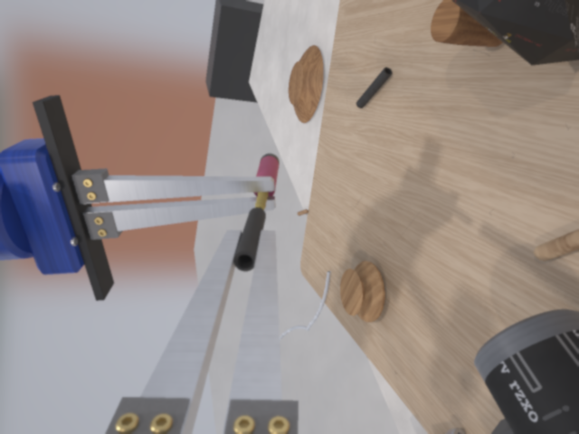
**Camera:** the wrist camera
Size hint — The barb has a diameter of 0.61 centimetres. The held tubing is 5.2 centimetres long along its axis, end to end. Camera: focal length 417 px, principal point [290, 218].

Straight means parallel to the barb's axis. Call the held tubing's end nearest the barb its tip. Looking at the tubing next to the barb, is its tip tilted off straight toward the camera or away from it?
Its tip is tilted off away from the camera.
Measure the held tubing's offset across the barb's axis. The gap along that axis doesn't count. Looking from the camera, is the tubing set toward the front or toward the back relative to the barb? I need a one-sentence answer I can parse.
It is set toward the front.
